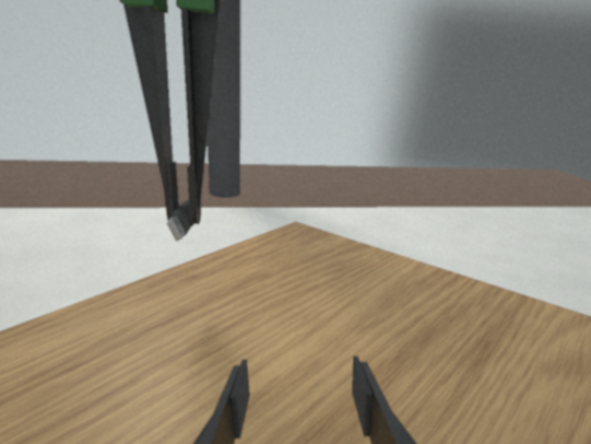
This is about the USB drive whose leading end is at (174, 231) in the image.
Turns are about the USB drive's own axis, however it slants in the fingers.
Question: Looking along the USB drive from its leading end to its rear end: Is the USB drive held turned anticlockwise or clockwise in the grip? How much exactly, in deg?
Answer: 26° anticlockwise
